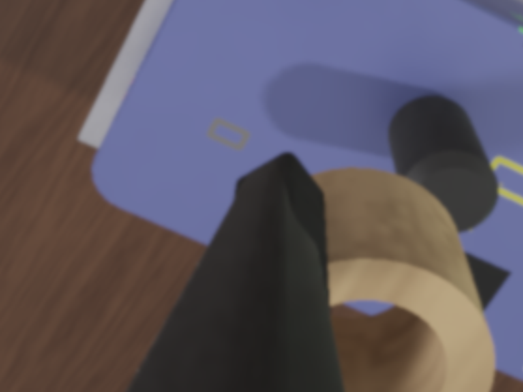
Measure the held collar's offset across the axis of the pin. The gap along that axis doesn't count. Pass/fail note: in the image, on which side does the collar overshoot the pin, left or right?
Left
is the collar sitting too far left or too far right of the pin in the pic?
too far left
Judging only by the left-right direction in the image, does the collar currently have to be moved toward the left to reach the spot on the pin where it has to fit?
No
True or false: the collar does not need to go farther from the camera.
False
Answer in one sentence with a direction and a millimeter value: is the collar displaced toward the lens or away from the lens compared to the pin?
It is displaced 16.9 mm toward the lens.
